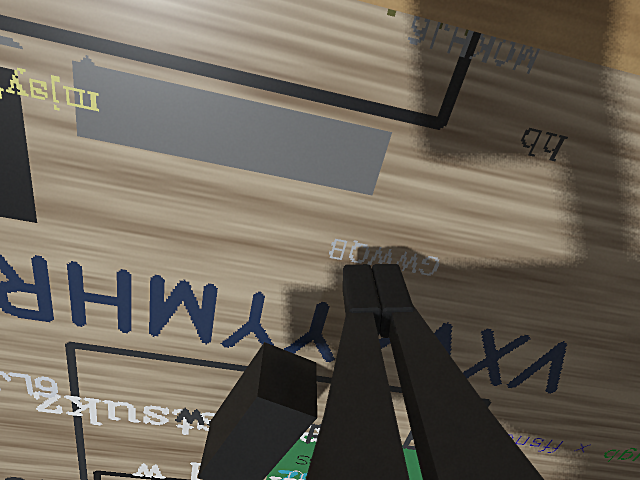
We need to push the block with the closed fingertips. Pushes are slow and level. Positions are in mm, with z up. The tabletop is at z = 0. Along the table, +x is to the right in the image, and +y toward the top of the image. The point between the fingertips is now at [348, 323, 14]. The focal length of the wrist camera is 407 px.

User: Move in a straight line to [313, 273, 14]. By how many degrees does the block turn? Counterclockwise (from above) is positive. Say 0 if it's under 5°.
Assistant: 17
